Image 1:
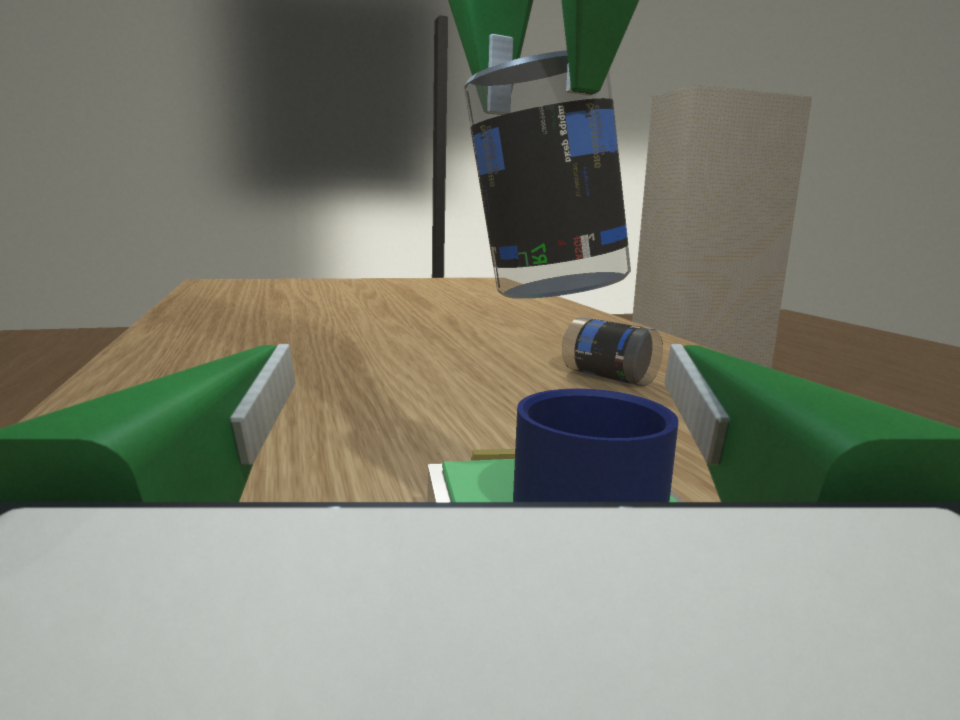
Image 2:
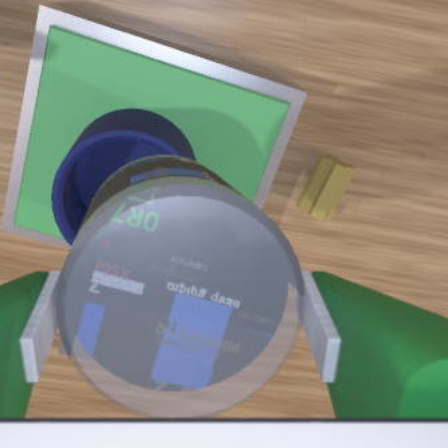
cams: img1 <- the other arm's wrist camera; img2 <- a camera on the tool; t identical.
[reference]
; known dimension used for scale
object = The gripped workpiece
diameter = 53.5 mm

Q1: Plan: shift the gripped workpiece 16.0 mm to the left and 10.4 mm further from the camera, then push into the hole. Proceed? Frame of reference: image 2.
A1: No. Swing the gripped workpiece's tail end 3 degrees to the left and 11 degrees further from the camera, pivoting on its leading end. Then make that move, and push it straight in.
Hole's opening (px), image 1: [596, 411]
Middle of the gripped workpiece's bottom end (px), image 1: [563, 284]
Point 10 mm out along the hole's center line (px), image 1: [597, 387]
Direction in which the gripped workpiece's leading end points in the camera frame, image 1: [0.17, 0.95, 0.25]
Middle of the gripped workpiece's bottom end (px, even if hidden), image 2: [164, 233]
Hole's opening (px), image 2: [125, 205]
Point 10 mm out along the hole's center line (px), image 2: [123, 213]
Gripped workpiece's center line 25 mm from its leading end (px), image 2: [168, 250]
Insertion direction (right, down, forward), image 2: [0.00, -0.46, 0.89]
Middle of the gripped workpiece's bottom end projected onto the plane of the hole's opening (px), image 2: [166, 188]
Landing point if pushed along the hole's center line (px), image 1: [556, 400]
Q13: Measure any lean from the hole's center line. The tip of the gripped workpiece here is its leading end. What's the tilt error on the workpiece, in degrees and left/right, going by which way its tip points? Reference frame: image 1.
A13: 11° right
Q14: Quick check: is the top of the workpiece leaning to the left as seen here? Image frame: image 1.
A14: Yes.
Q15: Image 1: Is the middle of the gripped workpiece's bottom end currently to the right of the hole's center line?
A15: No
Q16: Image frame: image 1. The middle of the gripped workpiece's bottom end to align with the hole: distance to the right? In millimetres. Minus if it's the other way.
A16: +16.4
